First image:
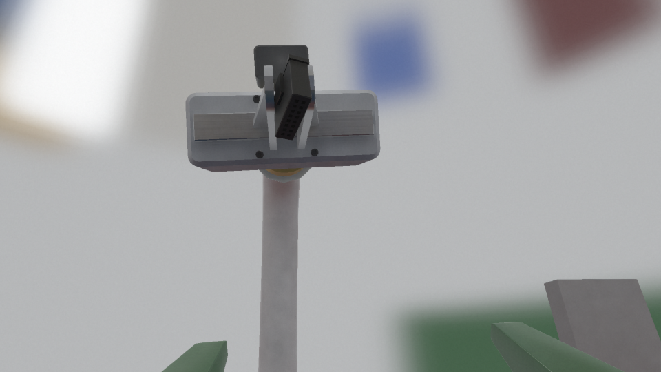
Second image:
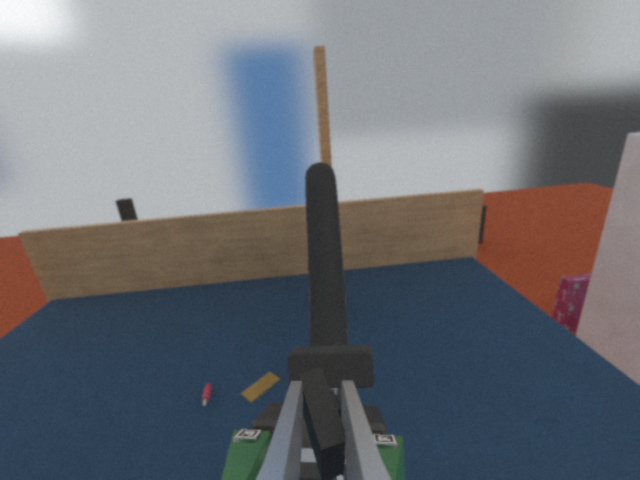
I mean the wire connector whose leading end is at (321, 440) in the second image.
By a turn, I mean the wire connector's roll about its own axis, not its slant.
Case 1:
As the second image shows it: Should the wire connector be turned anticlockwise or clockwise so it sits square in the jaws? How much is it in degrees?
Clockwise, 18°
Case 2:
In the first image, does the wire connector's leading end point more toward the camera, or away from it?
Toward
